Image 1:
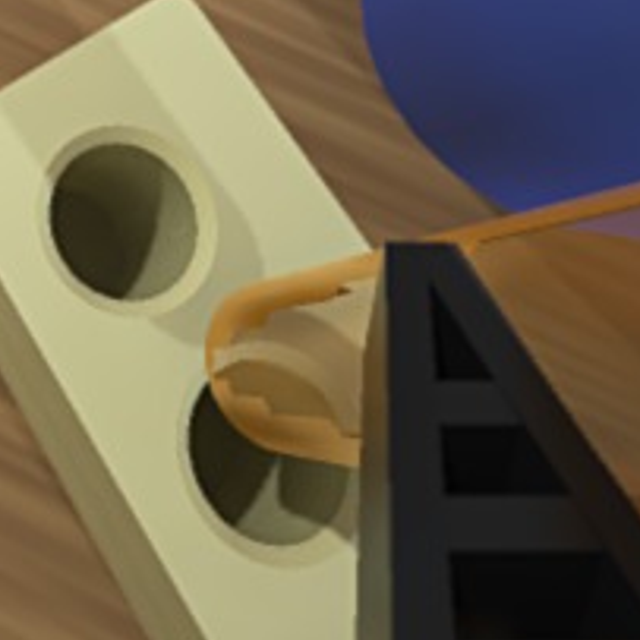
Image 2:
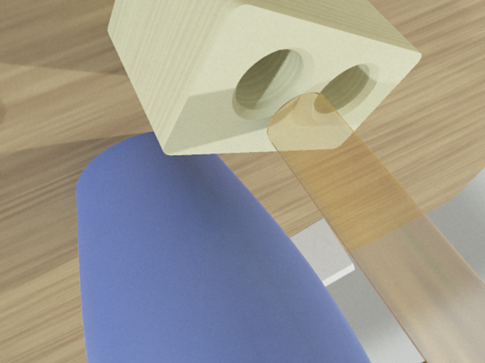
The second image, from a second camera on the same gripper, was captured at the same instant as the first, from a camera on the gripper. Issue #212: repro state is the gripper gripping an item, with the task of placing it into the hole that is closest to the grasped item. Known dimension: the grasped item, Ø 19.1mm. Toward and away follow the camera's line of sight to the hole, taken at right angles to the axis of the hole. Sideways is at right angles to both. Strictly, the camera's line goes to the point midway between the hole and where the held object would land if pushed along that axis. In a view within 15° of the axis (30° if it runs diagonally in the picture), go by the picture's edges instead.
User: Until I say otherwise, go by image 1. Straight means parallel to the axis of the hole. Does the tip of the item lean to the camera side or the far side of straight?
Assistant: It leans to the far side, by 2°.

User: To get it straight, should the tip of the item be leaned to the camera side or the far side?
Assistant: Lean it 2° to the camera side.
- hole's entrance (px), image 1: (273, 450)
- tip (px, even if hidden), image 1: (280, 364)
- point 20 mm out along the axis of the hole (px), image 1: (337, 461)
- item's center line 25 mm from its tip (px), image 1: (355, 361)
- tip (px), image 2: (294, 116)
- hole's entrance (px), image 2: (273, 86)
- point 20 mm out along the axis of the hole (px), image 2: (313, 142)
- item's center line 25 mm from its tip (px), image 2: (348, 185)
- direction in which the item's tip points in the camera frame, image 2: [-0.47, -0.76, 0.44]
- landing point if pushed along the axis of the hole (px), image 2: (284, 102)
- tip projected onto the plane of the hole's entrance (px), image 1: (264, 364)
